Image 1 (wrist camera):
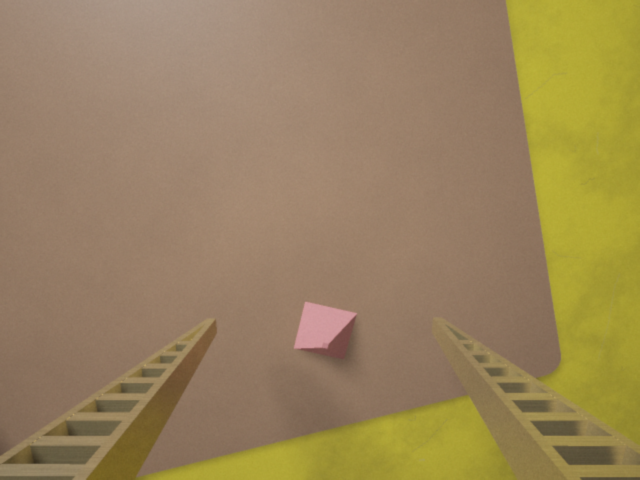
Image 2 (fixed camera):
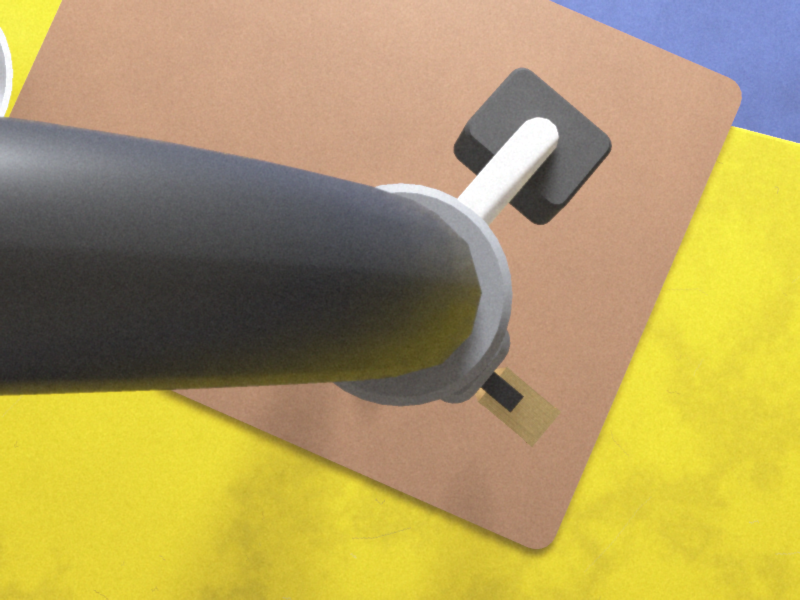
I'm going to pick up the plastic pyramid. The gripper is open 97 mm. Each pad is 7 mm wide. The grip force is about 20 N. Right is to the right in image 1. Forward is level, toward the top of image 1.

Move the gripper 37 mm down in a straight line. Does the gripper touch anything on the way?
Yes
